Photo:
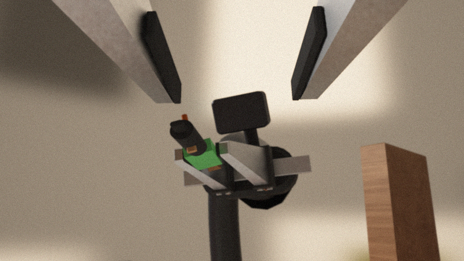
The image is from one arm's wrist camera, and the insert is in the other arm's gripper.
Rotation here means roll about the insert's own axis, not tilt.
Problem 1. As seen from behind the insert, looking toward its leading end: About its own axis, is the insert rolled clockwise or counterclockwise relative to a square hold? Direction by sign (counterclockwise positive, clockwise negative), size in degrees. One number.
-10
